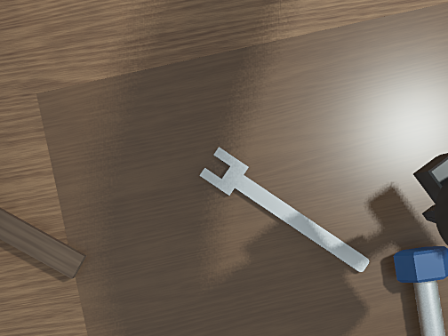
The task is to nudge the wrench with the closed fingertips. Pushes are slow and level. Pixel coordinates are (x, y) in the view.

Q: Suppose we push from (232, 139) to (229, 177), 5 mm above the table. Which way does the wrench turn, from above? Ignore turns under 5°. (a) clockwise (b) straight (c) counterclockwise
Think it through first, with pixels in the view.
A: In the view, it goes mostly down.
The center of mass is at (279, 209).
The push's line passes left of the center of mass.
Pushing down, left of the center of mass, turns it counterclockwise.
Answer: c
